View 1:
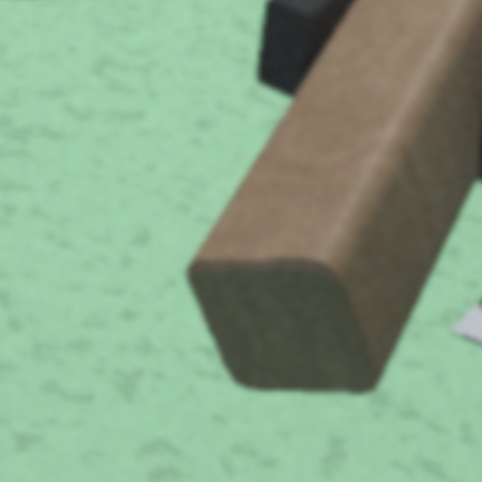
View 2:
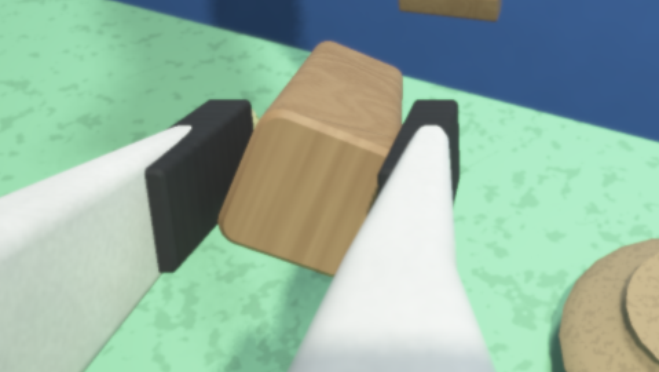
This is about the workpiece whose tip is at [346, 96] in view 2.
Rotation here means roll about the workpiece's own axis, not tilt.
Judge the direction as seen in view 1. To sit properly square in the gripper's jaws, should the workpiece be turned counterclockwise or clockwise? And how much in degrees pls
Clockwise, 25 degrees
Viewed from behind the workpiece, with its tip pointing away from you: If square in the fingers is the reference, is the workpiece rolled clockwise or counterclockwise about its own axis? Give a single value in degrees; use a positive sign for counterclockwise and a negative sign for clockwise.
-25
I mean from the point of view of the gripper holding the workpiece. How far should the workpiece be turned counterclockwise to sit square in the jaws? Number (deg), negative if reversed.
25
